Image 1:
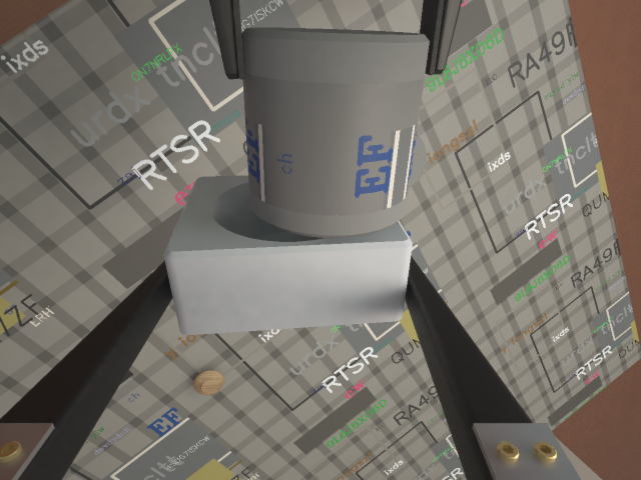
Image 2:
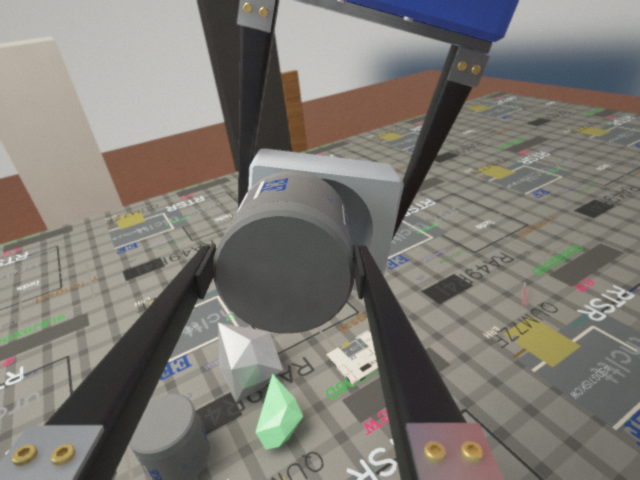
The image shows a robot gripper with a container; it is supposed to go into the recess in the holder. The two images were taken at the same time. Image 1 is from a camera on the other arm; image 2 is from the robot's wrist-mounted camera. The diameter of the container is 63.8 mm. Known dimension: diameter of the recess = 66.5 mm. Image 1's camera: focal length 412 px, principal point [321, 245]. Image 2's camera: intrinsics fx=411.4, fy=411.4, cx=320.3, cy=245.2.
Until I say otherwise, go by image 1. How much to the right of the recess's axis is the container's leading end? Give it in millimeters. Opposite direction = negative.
15.1
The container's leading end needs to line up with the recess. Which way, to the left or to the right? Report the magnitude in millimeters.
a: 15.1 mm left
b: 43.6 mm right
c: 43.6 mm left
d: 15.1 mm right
a
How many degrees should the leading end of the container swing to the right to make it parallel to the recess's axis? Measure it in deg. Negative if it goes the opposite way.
1.2
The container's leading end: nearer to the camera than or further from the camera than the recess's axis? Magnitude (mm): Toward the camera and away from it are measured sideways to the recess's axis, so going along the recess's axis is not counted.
3.3 mm nearer
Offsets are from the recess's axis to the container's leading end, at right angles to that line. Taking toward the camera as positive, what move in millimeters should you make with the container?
-3.3 mm
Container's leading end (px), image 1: [327, 204]
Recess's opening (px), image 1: [291, 203]
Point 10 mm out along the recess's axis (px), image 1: [291, 181]
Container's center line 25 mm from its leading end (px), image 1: [330, 145]
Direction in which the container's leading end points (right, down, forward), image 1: [-0.03, 0.88, 0.48]
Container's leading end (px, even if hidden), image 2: [293, 223]
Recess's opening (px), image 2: [317, 232]
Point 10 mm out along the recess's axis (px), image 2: [317, 239]
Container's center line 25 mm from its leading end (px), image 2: [290, 241]
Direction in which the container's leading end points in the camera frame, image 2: [0.01, -0.43, 0.90]
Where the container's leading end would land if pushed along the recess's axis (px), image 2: [293, 222]
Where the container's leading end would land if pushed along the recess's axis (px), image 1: [327, 206]
